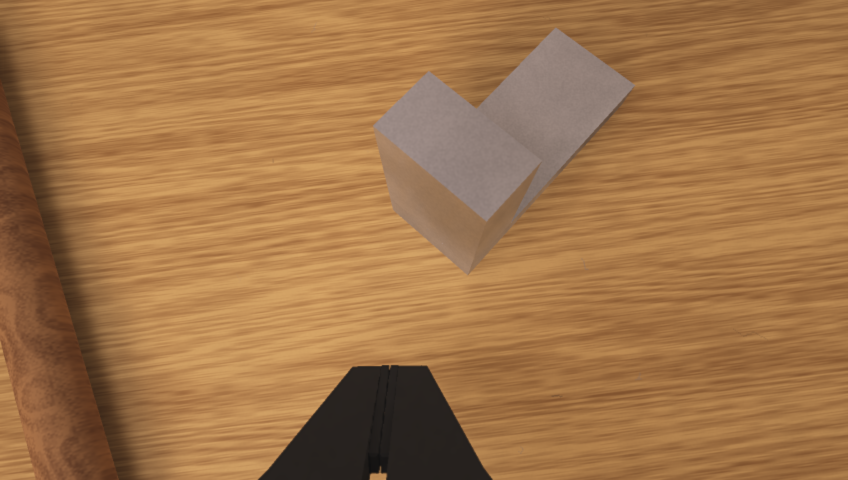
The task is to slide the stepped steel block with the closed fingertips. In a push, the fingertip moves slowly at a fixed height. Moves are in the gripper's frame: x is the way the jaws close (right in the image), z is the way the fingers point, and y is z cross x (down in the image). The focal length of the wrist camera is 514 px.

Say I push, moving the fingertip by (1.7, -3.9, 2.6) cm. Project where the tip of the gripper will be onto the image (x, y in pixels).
(455, 185)

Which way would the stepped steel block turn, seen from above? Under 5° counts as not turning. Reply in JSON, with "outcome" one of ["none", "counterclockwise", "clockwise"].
{"outcome": "none"}

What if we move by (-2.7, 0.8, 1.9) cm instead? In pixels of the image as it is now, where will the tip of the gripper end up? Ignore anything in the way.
(300, 358)

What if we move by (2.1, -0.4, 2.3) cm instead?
(470, 310)

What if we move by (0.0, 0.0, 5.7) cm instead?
(402, 276)

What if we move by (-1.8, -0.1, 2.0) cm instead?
(329, 329)

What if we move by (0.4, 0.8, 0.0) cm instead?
(409, 400)

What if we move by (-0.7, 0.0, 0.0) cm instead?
(362, 372)

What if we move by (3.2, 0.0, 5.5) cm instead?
(496, 277)
